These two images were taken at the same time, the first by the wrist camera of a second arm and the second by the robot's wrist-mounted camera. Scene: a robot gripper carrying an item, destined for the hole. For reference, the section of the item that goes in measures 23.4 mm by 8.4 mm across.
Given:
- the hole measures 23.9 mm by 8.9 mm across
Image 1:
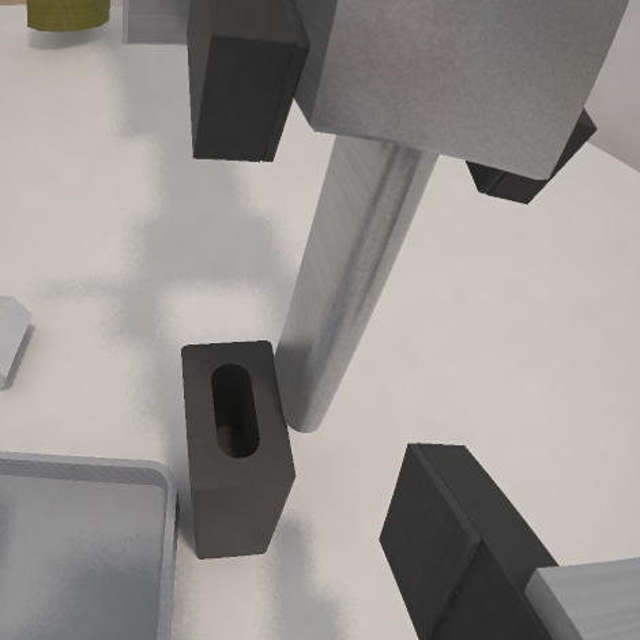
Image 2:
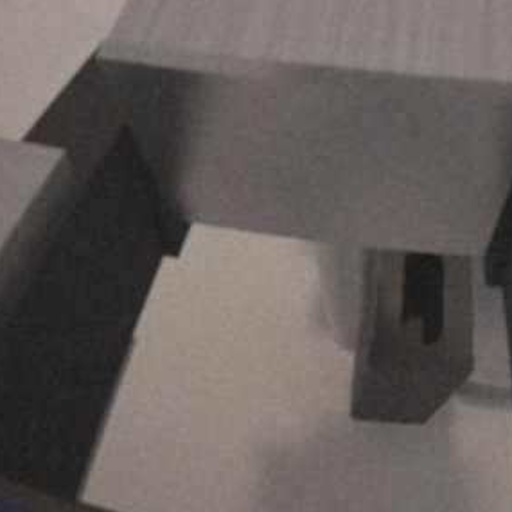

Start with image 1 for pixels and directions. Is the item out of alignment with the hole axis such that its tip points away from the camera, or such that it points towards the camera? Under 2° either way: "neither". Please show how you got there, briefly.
If it were straight, the item would be seen about 35° from end-on
It's seen about 41° from end-on
Its tail end leans 41 - 35 = 6° away from the camera, so its tip points towards the camera
Answer: towards
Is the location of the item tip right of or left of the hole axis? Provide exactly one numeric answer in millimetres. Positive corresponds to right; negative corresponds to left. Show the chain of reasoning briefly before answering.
Tip at (297, 388), hole at (234, 408)
Gap along the axis ≈ 1.2 mm
Pushed straight in, it lands at (296, 391)
Its miss has a component of 57.7 px right
Scale that way ≈ 4.58 px/mm
Offset = 57.7 / 4.58 = 12.6 mm
Answer: 12.6
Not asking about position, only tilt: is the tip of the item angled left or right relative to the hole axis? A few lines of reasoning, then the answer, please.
Tip at (297, 388)
50 mm back along its center line: (367, 190)
If it were straight, that would be at (343, 199)
The difference has a component of 23.9 px right
At about 6.63 px/mm, that's 23.9 / 6.63 = 3.6 mm
Its tail end leans asin(3.6 / 50) = 4° that way, so its tip points left
Answer: left
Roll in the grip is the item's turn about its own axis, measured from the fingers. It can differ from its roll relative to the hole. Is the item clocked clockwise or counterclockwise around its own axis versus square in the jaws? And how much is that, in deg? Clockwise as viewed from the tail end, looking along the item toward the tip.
clockwise, 2°
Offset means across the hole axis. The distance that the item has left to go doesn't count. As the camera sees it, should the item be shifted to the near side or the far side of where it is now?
the near side
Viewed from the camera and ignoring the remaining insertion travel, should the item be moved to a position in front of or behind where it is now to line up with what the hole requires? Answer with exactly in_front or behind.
in_front
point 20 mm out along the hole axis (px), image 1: (239, 351)
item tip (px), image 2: (355, 298)
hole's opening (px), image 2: (423, 293)
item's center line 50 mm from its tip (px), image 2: (348, 183)
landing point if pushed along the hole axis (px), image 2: (355, 301)
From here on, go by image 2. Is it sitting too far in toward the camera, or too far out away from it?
Too far in toward the camera
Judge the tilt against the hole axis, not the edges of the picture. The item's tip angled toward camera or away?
away
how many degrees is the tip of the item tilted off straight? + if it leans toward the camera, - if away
-5°
